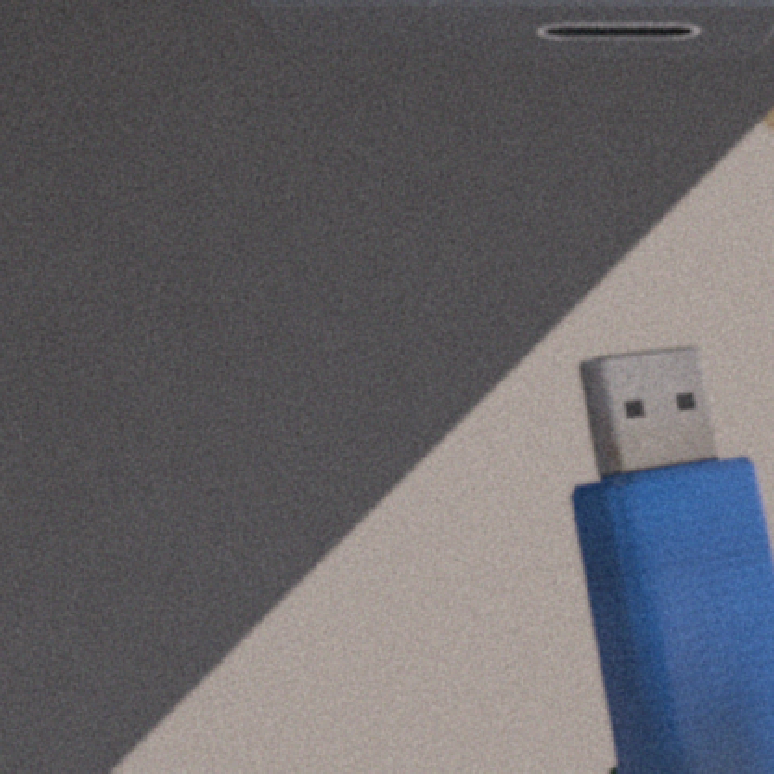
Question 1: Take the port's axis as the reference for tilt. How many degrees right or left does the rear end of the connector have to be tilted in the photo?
10° left.
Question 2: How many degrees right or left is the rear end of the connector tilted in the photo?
10° right.
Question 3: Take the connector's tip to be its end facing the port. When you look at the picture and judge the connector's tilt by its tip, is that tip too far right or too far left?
The tip is too far left.
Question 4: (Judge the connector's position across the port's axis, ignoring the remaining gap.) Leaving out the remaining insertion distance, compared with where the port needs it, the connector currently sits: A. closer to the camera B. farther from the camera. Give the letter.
B
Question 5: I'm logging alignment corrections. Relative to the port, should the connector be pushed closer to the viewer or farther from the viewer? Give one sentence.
It should be pushed closer to the viewer.
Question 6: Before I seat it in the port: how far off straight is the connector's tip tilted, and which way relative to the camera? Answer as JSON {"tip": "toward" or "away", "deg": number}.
{"tip": "away", "deg": 6}
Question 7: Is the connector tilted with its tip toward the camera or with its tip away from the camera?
It's tilted 6° with its tip away from the camera.
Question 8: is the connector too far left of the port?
no
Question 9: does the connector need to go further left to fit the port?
yes
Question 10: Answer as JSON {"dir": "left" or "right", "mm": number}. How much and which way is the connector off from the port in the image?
{"dir": "right", "mm": 1.1}
